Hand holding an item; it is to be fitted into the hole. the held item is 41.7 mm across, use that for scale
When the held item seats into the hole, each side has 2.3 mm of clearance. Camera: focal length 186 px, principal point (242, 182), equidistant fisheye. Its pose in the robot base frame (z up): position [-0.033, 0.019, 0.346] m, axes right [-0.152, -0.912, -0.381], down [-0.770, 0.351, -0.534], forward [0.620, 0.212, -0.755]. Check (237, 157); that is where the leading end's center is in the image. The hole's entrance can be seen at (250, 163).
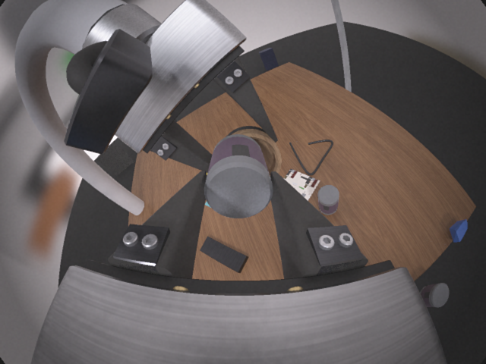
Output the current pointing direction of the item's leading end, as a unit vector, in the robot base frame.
[0.94, 0.03, -0.34]
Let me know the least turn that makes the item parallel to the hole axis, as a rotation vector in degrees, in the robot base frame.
[-1, 0, -2]
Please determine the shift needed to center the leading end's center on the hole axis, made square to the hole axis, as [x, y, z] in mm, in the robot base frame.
[-4.1, -6.4, -11.6]
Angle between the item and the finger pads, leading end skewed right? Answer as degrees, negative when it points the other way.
-1
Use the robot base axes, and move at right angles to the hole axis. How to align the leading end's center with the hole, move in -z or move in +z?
-z
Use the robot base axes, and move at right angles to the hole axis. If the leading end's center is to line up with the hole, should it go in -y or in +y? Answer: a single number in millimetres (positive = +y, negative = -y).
-6.4
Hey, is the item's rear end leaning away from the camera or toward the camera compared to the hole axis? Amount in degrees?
toward, 1°
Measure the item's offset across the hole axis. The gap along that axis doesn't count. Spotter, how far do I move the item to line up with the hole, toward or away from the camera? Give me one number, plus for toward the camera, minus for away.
-9.0 mm
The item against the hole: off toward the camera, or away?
toward the camera
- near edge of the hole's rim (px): (249, 139)
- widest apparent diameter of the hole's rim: 52 px
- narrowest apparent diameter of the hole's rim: 46 px
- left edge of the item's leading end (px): (215, 158)
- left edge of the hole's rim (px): (223, 165)
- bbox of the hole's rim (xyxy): [223, 139, 275, 185]
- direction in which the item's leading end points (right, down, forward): [-0.04, -0.53, 0.85]
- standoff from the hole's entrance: 3.9 mm
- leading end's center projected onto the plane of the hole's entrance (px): (237, 155)
